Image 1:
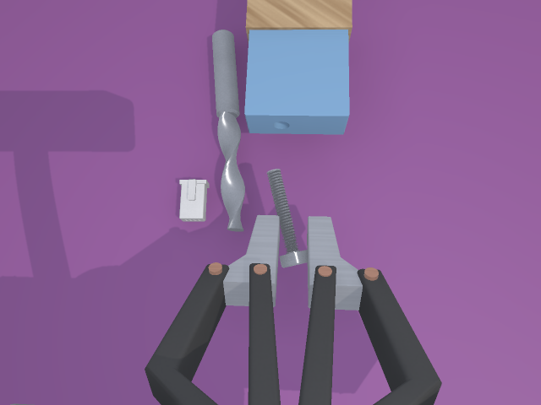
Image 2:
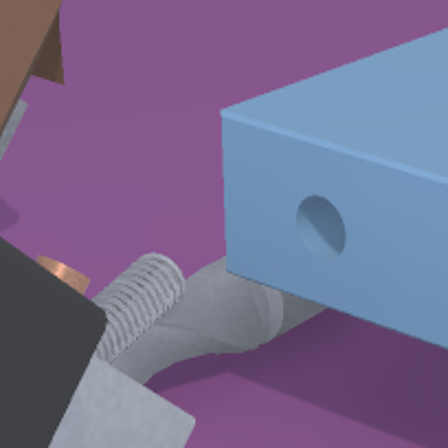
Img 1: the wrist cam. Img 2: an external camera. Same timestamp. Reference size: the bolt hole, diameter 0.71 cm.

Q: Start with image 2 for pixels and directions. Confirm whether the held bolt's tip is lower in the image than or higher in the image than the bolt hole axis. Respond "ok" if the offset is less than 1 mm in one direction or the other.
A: higher
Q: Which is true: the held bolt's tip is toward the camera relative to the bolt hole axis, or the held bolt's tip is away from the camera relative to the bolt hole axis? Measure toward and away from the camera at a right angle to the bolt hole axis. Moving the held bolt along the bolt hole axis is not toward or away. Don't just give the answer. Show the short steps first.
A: Image 2: tip at (161, 278), bolt hole at (320, 228)
Image 1: tip at (273, 170), bolt hole at (281, 125)
Let g be the gap along the axis, d the offset away from image 2's camera, and s the offset downward in image 2
s ≈ -1.5 mm
In image 2 it looks 16.7 mm out along the axis: 0.74 g + 0.68 d = 16.7
In image 1 it looks -2.6 mm across the axis (right is positive): -0.85 d + 0.53 s = -2.6
Solving: g = 20.6 mm, d = 2.1 mm
Answer: away
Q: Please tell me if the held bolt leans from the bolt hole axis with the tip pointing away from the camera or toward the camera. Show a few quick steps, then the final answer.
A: If it were straight, the held bolt would be seen about 51° from end-on
It's seen about 42° from end-on
Its rear end leans 51 - 42 = 9° toward the camera, so its tip points away from the camera
Answer: away
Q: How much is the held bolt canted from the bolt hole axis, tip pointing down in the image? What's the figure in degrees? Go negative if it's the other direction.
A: -13
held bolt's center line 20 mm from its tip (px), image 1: (284, 217)
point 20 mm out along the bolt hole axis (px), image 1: (279, 169)
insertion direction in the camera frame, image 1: [0.04, -0.97, 0.26]
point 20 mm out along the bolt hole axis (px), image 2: (184, 284)
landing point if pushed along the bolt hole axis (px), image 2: (302, 220)
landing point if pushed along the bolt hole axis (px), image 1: (275, 125)
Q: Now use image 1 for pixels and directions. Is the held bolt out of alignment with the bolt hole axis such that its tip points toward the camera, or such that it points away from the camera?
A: toward
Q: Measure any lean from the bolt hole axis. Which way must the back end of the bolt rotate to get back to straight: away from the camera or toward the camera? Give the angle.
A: Toward the camera, 6°
